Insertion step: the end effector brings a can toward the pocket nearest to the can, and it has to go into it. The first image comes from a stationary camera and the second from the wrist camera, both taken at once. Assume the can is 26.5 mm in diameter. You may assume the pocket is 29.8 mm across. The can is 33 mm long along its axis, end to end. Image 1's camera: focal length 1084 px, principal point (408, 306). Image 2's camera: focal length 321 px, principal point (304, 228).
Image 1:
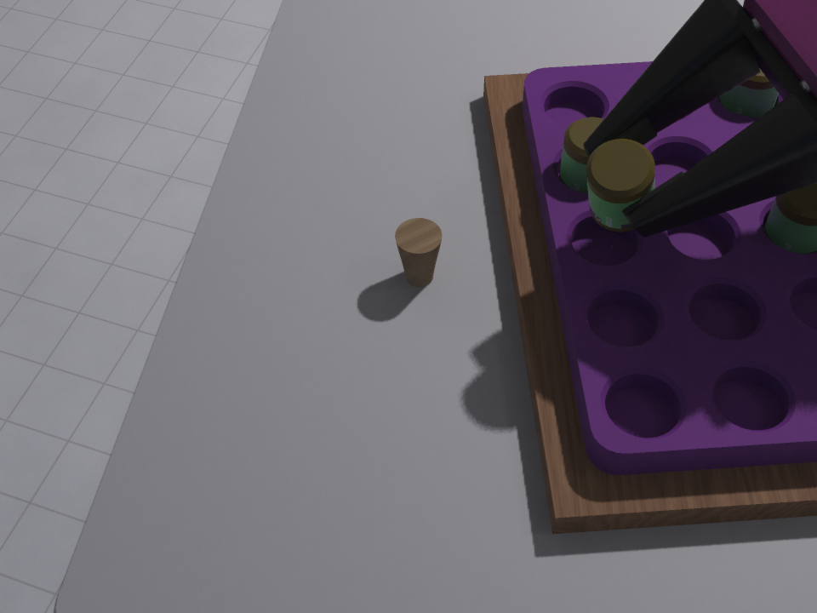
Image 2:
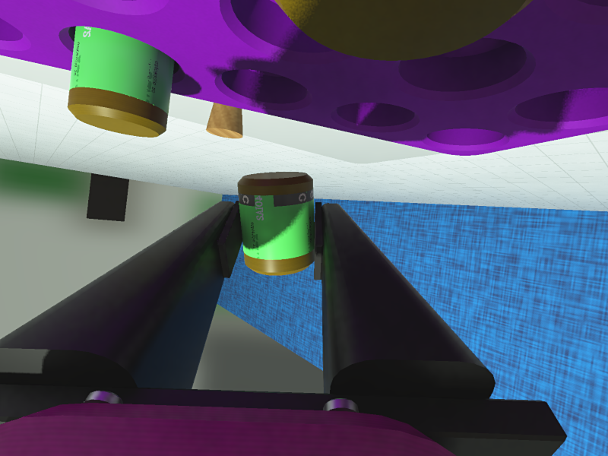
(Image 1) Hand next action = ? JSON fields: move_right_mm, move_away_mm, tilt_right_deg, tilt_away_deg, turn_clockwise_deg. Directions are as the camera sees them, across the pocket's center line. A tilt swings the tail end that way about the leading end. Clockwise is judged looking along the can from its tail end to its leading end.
{"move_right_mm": -4.2, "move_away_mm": 6.0, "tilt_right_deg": 6, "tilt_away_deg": 16, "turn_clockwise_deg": 0}
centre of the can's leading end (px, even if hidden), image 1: (621, 205)
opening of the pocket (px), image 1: (605, 236)
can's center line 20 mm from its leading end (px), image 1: (620, 182)
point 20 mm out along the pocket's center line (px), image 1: (611, 206)
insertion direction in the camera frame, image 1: [0.02, 0.60, 0.80]
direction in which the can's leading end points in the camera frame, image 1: [0.19, 0.39, 0.90]
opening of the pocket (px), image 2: (264, 92)
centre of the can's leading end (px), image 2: (275, 174)
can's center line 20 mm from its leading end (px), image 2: (278, 229)
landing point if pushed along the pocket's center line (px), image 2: (285, 95)
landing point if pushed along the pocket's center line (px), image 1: (612, 248)
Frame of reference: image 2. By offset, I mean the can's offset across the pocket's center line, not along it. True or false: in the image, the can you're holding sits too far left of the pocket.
False
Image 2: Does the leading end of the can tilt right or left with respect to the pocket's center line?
left
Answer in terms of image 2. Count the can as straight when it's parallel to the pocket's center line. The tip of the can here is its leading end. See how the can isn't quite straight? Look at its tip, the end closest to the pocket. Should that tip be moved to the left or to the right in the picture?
Right
